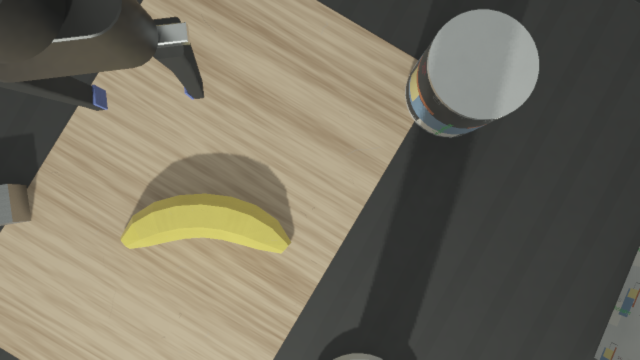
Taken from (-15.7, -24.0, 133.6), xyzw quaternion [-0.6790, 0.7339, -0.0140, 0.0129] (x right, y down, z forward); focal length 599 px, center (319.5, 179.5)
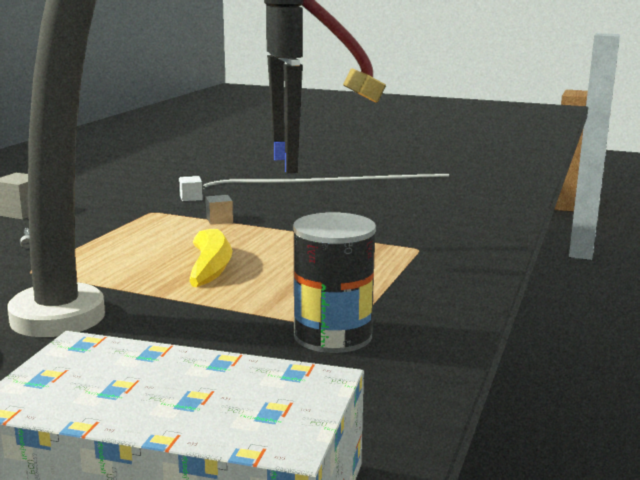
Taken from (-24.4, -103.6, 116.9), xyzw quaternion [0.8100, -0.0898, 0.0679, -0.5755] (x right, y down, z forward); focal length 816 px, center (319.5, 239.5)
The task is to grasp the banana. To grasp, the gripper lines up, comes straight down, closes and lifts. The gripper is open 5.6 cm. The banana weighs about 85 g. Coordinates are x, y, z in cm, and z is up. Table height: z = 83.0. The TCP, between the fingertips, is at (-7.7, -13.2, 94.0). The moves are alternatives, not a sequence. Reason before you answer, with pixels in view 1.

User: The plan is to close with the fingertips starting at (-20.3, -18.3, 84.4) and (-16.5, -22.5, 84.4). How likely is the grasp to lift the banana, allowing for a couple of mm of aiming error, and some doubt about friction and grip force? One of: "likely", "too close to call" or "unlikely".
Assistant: Open fingertips: (255, 264) and (301, 214)
Their height above the table: 1.4 cm
Way in: clear.
The fingers overlap it by 0.9 cm from their tips.
They meet a corner or a slope.
That's too steep for friction to hold.
Answer: unlikely

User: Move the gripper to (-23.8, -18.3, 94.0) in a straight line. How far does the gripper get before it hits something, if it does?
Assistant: Path of the gripper's tip: (149, 95) to (243, 332)
Height above the table: 11.0 cm to 11.0 cm
Nothing is in the way.
Answer: All the way

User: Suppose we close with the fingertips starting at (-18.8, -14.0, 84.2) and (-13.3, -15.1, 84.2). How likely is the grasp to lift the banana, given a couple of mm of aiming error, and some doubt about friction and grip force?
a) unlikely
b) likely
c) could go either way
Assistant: Open fingertips: (201, 249) and (210, 181)
Their height above the table: 1.2 cm
Way in: clear.
The fingers overlap it by 1.9 cm from their tips.
Width at the pads: 3.6 cm
Once gripped, the pads press on it about 5° from head-on.
Weight: about 85 g
Center of mass: (204, 222), 0.6 cm horizontally from the middle of where it's gripped
The pads can hold that.
Answer: b
